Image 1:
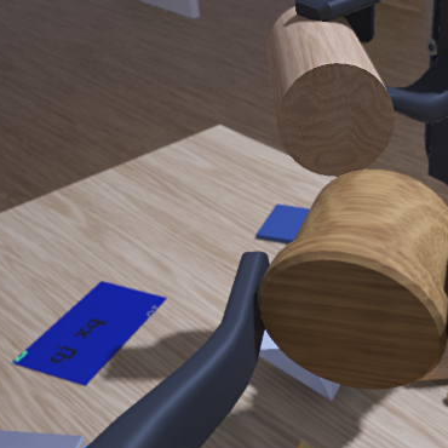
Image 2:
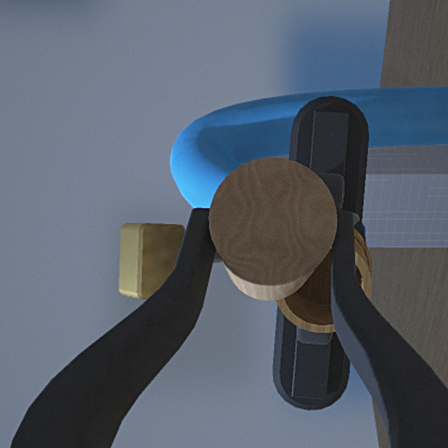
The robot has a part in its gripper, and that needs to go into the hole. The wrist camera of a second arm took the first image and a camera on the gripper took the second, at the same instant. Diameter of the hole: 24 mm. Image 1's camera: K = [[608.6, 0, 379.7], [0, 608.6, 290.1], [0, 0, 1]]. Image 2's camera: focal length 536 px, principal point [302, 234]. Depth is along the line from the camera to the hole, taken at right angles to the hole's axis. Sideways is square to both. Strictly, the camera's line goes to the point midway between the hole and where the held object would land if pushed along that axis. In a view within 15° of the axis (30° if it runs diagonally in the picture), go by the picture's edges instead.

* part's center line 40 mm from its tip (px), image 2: [272, 226]
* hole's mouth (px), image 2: [322, 287]
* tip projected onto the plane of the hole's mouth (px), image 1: [314, 162]
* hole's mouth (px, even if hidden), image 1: [383, 234]
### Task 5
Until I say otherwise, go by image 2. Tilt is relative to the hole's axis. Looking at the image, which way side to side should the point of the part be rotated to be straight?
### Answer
Right
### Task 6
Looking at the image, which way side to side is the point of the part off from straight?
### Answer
Left
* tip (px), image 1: [337, 123]
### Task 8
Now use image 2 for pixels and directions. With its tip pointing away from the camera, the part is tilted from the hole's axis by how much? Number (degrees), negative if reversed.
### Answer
25
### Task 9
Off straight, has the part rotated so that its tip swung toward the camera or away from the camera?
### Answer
Away from the camera
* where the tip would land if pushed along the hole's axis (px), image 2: [274, 243]
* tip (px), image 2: [269, 257]
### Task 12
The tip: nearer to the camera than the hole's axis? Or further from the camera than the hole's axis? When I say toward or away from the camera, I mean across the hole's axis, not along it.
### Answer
nearer
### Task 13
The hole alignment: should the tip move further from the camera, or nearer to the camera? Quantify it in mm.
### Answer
further, 10.1 mm
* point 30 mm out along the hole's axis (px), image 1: [413, 152]
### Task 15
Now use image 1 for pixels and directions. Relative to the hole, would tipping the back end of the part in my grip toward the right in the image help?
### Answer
Yes
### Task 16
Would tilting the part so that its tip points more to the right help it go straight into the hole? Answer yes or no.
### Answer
no
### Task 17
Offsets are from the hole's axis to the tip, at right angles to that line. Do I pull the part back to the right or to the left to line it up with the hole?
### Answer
right
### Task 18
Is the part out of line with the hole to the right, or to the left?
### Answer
left
